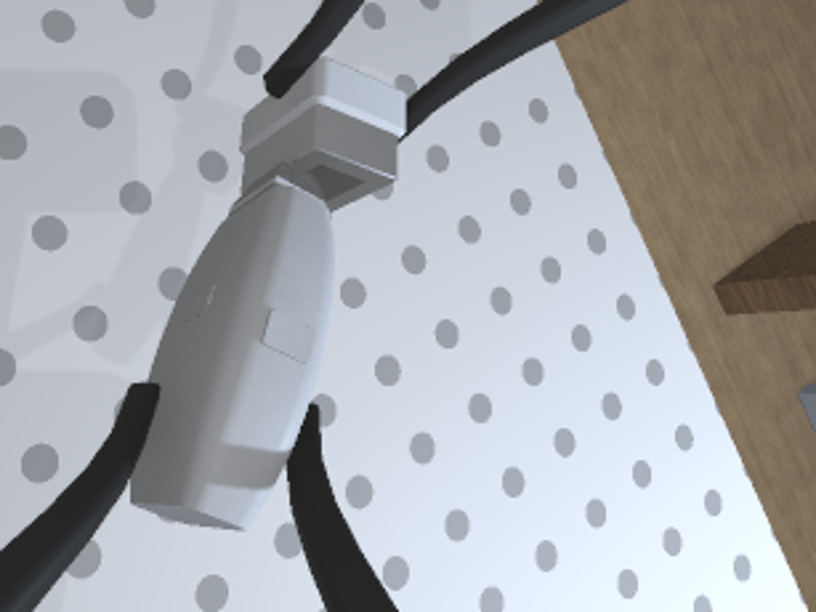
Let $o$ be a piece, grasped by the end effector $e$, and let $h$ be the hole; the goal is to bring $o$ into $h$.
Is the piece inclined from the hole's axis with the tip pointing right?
Yes
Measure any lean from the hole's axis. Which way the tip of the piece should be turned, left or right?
It should be turned to the left.
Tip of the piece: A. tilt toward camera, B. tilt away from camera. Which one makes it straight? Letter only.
A
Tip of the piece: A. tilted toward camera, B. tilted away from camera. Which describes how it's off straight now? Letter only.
B
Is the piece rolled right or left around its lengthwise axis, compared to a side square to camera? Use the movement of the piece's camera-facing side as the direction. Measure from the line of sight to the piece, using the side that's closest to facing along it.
Right
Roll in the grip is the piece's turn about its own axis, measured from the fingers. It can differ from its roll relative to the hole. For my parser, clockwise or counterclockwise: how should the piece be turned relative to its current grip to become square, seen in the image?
counterclockwise
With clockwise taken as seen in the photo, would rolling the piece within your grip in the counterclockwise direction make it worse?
No
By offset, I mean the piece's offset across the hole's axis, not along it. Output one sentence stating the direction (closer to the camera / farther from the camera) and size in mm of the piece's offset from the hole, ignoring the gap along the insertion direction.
The piece is 6.9 mm closer to the camera.
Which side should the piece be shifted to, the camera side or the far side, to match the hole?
The far side, 6.9 mm.
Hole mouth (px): (314, 188)
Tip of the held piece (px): (282, 181)
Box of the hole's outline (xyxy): [267, 164, 366, 209]
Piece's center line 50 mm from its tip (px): (223, 381)
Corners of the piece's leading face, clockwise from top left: (250, 184), (283, 160), (316, 178), (281, 200)
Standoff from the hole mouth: 2.0 mm
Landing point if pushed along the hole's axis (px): (283, 173)
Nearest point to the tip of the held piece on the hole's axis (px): (314, 196)
